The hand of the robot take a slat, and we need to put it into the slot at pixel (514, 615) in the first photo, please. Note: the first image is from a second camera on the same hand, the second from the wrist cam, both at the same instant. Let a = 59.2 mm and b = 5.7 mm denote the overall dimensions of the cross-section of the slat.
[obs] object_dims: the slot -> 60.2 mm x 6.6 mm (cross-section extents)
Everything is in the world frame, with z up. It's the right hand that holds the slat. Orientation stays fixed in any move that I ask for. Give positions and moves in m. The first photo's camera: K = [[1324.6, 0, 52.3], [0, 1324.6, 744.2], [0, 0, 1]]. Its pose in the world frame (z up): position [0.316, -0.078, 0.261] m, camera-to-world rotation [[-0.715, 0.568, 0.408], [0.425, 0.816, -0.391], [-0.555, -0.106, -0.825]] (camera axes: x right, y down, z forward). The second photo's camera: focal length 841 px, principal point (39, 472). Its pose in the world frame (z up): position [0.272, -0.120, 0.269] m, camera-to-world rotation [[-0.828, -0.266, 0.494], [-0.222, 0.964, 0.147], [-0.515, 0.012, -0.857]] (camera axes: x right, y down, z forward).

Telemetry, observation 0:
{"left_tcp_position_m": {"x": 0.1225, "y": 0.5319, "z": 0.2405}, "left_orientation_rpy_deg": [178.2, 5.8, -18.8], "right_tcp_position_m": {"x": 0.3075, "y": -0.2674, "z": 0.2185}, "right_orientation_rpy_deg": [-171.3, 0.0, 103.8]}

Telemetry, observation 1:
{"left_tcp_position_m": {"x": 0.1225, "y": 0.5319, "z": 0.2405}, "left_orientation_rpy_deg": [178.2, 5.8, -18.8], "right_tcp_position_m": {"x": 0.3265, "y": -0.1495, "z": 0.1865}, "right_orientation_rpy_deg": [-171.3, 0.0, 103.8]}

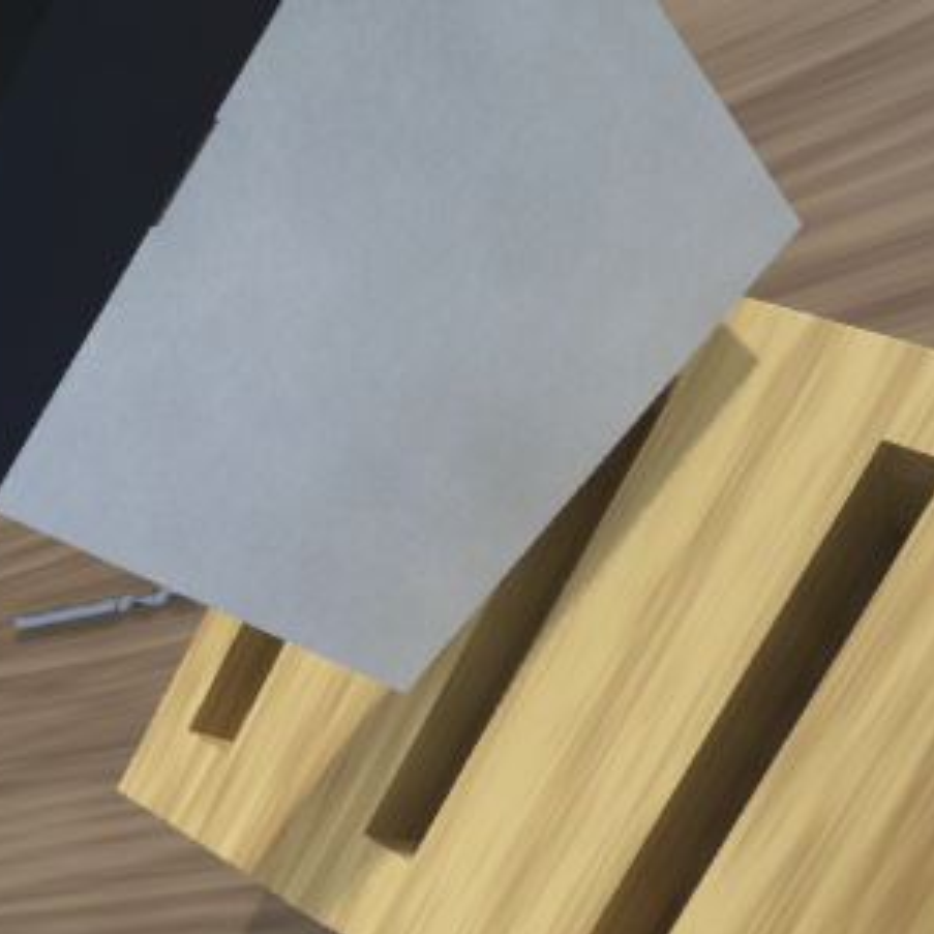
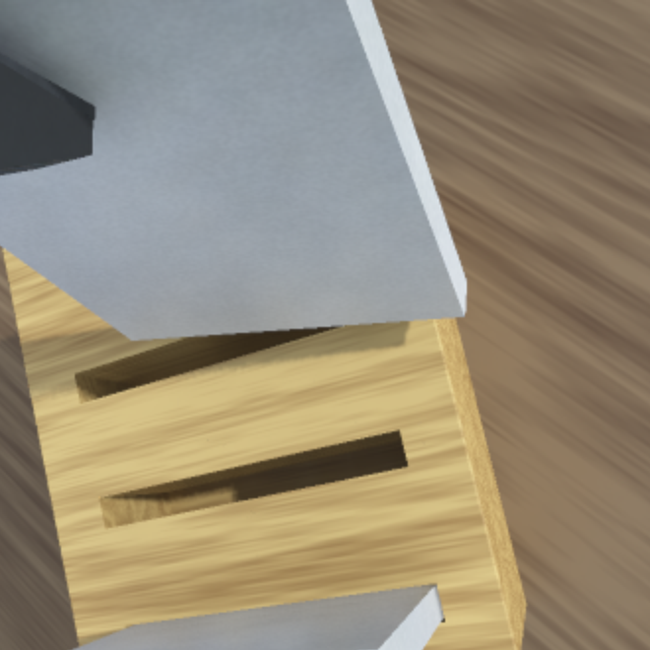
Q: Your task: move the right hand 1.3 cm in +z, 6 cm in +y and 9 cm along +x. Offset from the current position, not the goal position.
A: {"x": 0.0900, "y": 0.0600, "z": 0.0130}

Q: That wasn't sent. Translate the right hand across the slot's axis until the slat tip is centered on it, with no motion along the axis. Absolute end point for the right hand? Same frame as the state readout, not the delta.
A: {"x": 0.3408, "y": -0.1415, "z": 0.1865}
